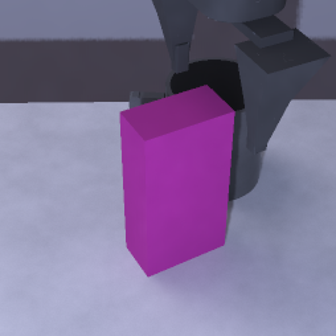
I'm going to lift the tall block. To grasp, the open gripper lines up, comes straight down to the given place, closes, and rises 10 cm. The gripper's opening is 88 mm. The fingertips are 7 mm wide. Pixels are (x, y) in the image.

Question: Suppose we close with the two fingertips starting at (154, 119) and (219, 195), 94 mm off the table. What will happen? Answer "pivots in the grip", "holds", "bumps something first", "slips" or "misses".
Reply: holds
